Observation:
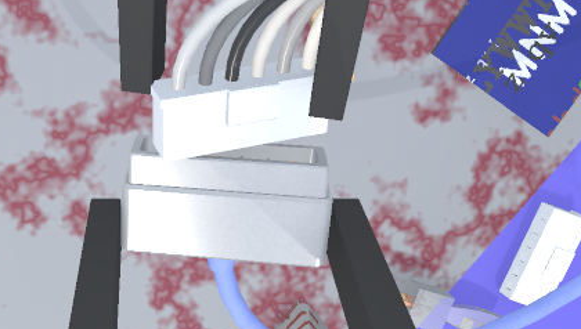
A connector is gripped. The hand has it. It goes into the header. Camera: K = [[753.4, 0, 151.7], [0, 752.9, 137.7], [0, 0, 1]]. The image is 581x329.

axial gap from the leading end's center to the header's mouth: 3 mm
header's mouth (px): (228, 149)
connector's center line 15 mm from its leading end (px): (244, 78)
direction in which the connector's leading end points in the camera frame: [0.01, 0.86, 0.52]
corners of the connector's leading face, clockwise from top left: (152, 143), (310, 115), (328, 133), (164, 163)
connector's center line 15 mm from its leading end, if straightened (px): (245, 73)
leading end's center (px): (240, 138)
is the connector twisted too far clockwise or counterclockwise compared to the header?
counterclockwise
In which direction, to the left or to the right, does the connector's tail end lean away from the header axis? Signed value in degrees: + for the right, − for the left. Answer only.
-1
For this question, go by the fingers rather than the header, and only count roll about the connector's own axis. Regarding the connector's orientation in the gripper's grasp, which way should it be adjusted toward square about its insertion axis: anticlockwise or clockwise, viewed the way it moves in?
Clockwise
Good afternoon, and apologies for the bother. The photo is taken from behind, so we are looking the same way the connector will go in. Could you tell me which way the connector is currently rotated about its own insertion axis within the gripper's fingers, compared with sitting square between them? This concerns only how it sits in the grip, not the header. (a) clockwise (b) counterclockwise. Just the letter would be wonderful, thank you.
b
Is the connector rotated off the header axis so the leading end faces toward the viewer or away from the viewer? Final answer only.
away
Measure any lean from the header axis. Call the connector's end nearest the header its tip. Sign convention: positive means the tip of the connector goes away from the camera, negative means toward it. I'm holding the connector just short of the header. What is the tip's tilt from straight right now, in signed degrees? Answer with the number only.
11
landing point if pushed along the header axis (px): (239, 150)
